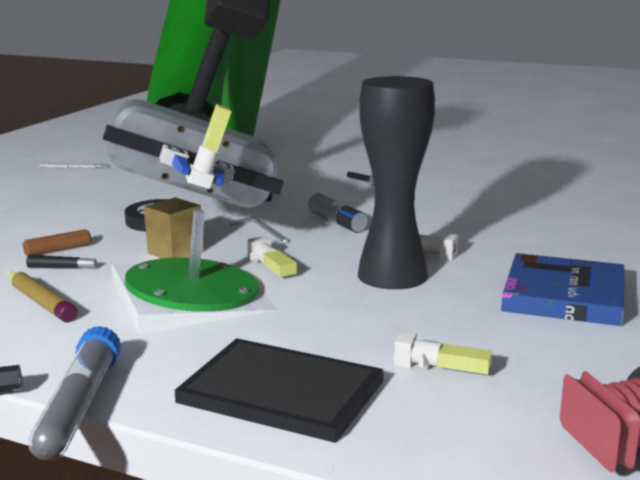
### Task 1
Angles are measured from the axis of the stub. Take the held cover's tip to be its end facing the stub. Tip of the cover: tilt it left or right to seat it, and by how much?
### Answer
Right by 14°
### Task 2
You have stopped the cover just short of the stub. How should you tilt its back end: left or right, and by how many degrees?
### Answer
Left, 14°
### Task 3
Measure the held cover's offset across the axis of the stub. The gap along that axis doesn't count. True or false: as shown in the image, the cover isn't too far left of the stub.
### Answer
False
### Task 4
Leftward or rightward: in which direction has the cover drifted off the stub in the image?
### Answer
Leftward
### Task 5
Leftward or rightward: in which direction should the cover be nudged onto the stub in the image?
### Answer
Rightward
